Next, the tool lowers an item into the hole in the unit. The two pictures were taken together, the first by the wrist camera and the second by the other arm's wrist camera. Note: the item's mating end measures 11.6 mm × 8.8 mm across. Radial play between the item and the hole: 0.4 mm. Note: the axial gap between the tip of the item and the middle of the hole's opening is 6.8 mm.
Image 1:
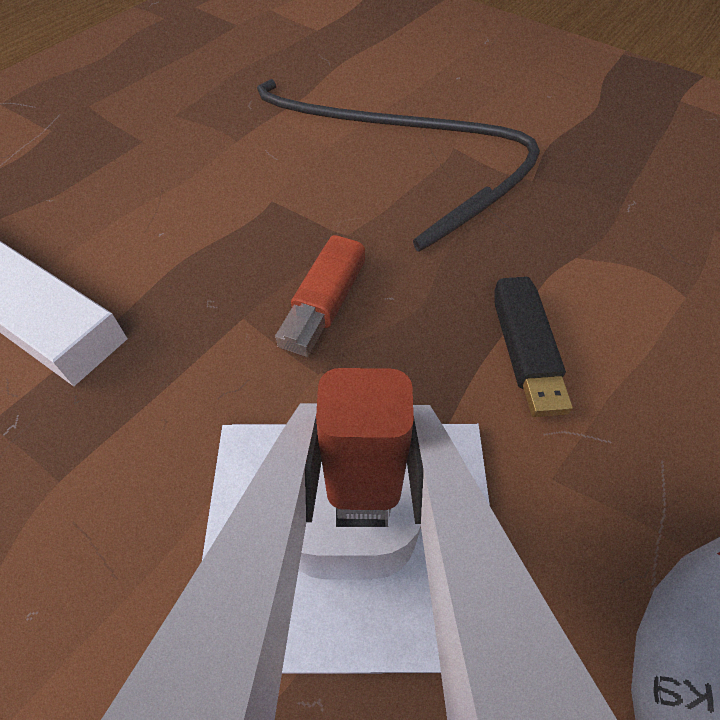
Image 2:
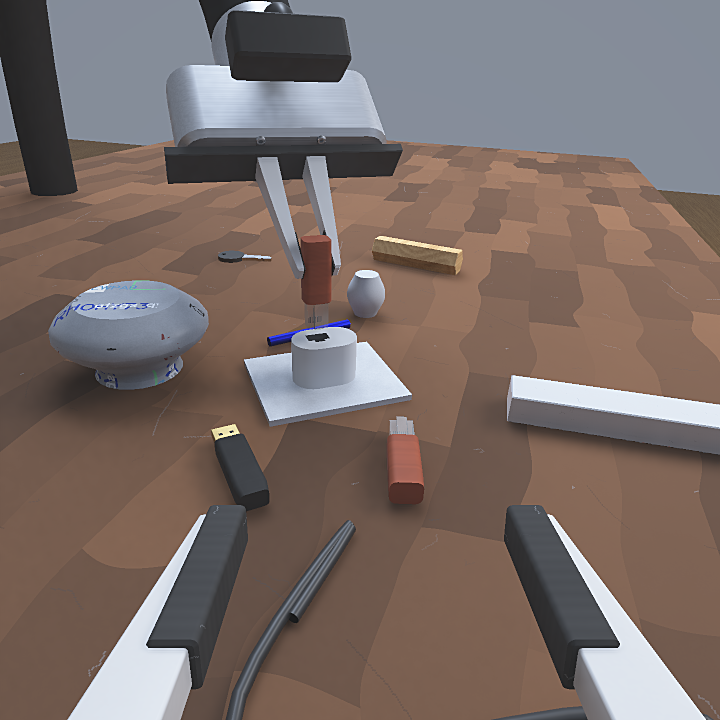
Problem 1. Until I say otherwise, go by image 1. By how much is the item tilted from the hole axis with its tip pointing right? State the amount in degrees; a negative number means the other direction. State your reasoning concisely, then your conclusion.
Tip at [363, 504]
30 mm back along its center line: [364, 451]
If it were straight, that would be at [364, 450]
The difference has a component of 0.0 px right
At about 5.48 px/mm, that's 0.0 / 5.48 = 0.0 mm
Its back end leans asin(0.0 / 30) = 0° that way
=> 0
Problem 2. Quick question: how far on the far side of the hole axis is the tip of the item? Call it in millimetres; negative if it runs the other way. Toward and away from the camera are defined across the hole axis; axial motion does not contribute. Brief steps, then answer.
Image 1: tip at [363, 504], hole at [361, 511]
Image 2: tip at [316, 325], hole at [317, 336]
Let g be the gap along the axis, d the offset away from image 1's camera, and s the offset to the right in image 1
s ≈ 0.4 mm
In image 1 it looks 1.5 mm out along the axis: 0.31 g + 0.95 d = 1.5
In image 2 it looks 6.4 mm out along the axis: 0.89 g - 0.43 d - 0.13 s = 6.4
Solving: g = 6.9 mm, d = -0.7 mm
=> -0.7
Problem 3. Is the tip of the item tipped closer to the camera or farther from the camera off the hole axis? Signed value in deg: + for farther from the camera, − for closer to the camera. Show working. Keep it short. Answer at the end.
Tip at [363, 504]
30 mm back along its center line: [364, 451]
If it were straight, that would be at [364, 450]
The difference has a component of 1.3 px closer to the camera
At about 5.07 px/mm, that's 1.3 / 5.07 = 0.3 mm
Its back end leans asin(0.3 / 30) = 1° that way, so its tip points farther from the camera
=> +1
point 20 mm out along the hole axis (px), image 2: [317, 304]
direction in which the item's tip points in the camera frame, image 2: [-0.03, 0.88, 0.48]
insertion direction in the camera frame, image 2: [-0.04, 0.87, 0.48]
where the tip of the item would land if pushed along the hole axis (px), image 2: [316, 336]
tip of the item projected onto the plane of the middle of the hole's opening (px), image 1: [363, 514]
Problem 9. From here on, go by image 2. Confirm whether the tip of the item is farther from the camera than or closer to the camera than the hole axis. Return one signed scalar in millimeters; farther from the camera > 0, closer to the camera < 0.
+0.5
